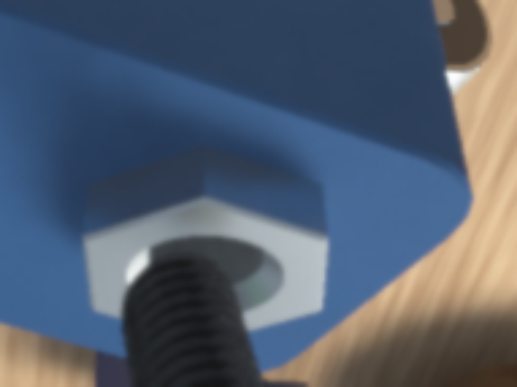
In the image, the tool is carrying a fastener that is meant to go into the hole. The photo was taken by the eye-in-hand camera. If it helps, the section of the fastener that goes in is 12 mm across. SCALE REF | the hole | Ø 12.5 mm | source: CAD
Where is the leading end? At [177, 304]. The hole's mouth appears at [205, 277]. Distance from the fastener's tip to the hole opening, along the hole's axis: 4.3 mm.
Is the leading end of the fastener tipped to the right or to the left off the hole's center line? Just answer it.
Left
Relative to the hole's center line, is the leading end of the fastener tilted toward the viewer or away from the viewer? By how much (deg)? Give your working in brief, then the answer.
If it were straight, the fastener would be seen about 65° from end-on
It's seen about 38° from end-on
Its tail end leans 65 - 38 = 27° toward the viewer, so its leading end points away from the viewer
Answer: Away, 27°
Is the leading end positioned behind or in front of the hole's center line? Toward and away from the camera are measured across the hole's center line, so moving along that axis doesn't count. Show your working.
Leading end at [177, 304], hole at [205, 277]
Gap along the axis ≈ 4.3 mm
Pushed straight in, it lands at [178, 259]
Its miss has a component of 17.7 px toward the viewer
Scale that way ≈ 5.03 px/mm
Offset = 17.7 / 5.03 = 3.5 mm
Answer: In front
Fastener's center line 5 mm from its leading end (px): [186, 340]
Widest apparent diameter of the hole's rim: 119 px
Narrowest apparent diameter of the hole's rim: 62 px
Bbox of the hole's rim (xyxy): [146, 245, 265, 307]
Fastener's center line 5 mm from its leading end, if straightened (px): [177, 359]
